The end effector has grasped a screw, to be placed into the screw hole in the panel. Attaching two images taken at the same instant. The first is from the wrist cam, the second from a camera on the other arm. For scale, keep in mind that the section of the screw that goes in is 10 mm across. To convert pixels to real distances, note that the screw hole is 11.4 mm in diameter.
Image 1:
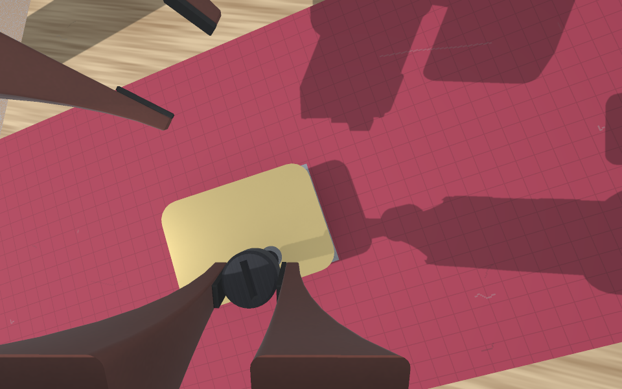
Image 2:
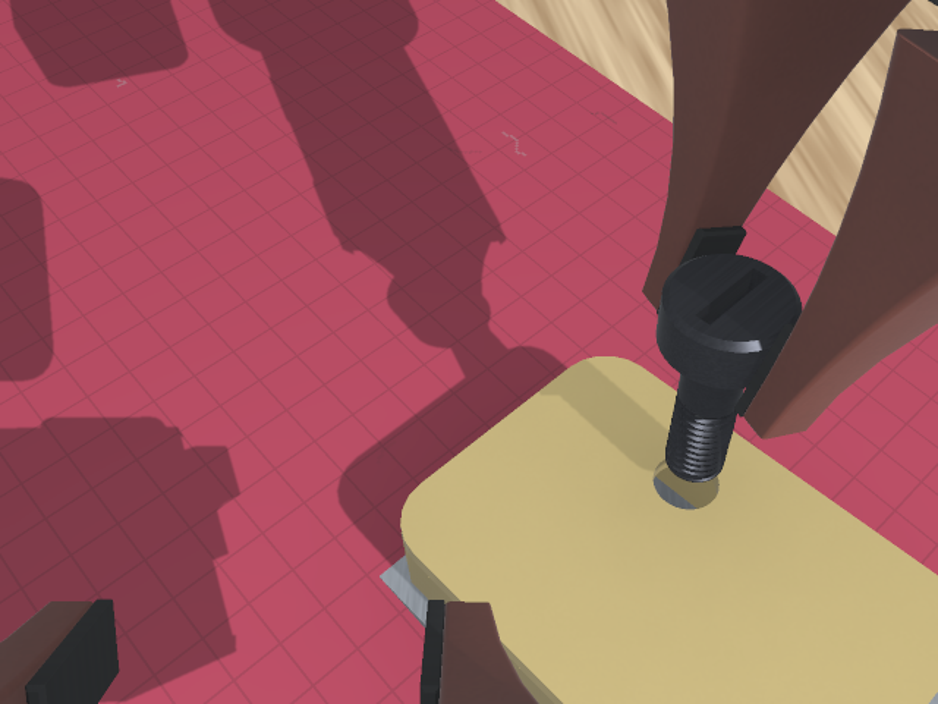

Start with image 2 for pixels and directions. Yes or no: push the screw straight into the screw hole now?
Yes. It's lined up and straight, so guide it straight in.
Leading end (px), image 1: [268, 260]
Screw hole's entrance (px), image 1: [270, 257]
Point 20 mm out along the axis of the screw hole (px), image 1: [263, 264]
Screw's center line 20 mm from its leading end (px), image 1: [260, 268]
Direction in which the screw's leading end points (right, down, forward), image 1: [0.00, 0.10, 1.00]
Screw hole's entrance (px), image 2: [686, 481]
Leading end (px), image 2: [693, 459]
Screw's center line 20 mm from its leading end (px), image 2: [711, 385]
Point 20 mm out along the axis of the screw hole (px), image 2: [701, 411]
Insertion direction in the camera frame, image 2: [0.05, 0.66, 0.75]
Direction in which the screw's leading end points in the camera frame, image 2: [0.05, 0.66, 0.75]
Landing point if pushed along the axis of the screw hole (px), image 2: [689, 480]
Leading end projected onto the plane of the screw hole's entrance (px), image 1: [270, 258]
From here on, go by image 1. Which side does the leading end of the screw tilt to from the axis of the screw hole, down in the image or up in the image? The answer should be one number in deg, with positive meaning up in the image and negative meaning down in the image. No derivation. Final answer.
0
